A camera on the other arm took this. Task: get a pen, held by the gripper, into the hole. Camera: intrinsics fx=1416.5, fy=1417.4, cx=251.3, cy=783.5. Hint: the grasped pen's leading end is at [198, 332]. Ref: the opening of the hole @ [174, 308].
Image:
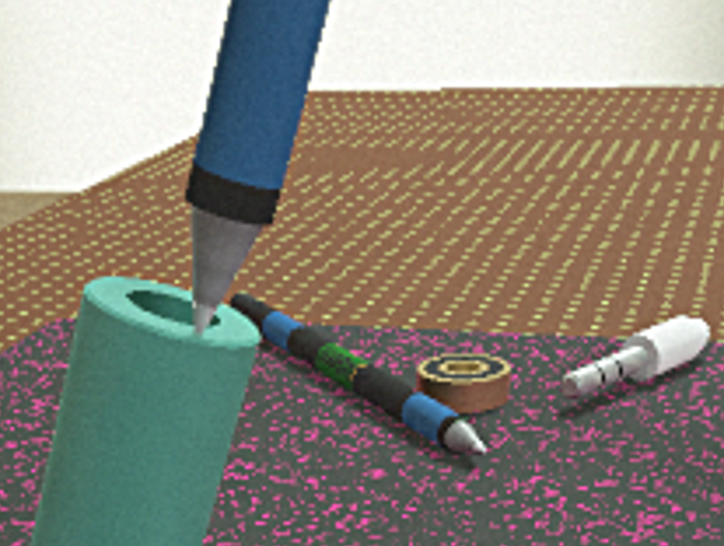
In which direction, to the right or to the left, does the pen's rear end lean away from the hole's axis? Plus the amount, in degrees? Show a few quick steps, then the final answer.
Leading end at [198, 332]
20 mm back along its center line: [254, 104]
If it were straight, that would be at [256, 104]
The difference has a component of 1.7 px to the left
At about 11.76 px/mm, that's 1.7 / 11.76 = 0.1 mm
Its rear end leans asin(0.1 / 20) = 0° that way
So: 0°

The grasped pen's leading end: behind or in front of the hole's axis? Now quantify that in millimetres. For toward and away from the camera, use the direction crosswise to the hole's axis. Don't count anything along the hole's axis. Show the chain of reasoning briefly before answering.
Leading end at [198, 332], hole at [174, 308]
Gap along the axis ≈ 0.2 mm
Pushed straight in, it lands at [198, 334]
Its miss has a component of 18.1 px toward the viewer
Scale that way ≈ 2.74 px/mm
Offset = 18.1 / 2.74 = 6.6 mm
So: in front, 6.6 mm

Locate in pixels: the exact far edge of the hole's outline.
[177, 296]

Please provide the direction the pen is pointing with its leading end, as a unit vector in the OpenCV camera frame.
[-0.26, 0.81, 0.53]

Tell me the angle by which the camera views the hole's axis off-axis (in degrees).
76°
